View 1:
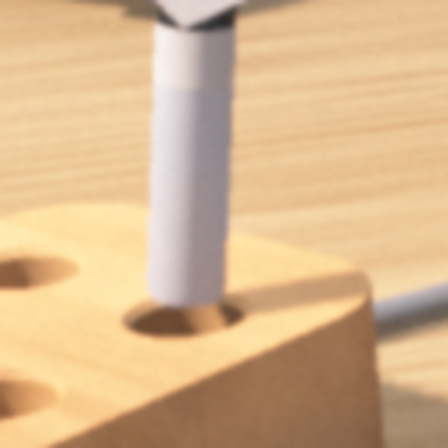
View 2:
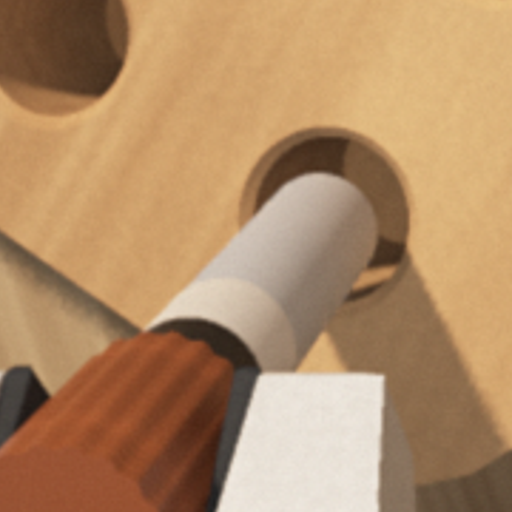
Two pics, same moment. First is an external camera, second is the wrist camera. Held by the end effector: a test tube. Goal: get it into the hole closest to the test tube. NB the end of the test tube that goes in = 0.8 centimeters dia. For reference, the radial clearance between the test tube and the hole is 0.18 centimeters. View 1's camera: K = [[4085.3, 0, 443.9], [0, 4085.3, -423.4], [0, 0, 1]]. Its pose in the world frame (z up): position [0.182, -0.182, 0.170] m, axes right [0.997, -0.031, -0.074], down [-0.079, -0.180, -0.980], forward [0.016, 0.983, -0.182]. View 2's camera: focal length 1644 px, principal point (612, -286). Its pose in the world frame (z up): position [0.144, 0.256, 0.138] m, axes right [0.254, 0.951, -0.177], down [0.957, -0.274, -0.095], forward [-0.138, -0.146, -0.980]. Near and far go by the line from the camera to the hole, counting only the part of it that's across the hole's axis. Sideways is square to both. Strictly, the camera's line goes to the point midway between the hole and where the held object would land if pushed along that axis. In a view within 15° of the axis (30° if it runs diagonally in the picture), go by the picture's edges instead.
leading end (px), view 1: (186, 296)
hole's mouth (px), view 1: (186, 314)
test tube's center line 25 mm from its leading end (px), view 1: (195, 53)
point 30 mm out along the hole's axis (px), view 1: (161, 28)
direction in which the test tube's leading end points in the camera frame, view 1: [-0.04, 0.99, 0.11]
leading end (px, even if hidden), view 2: (323, 227)
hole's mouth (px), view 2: (326, 222)
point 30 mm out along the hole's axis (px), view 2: (129, 340)
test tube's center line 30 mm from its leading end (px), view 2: (177, 409)
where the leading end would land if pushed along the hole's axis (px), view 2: (332, 222)
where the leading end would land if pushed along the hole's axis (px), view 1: (187, 312)

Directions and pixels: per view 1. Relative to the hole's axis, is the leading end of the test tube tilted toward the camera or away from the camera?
toward

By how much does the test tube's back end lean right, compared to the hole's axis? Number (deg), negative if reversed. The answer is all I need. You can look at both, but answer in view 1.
7

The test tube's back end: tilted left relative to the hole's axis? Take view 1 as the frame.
no

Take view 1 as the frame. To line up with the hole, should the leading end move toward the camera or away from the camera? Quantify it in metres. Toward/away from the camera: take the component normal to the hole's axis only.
0.000 m
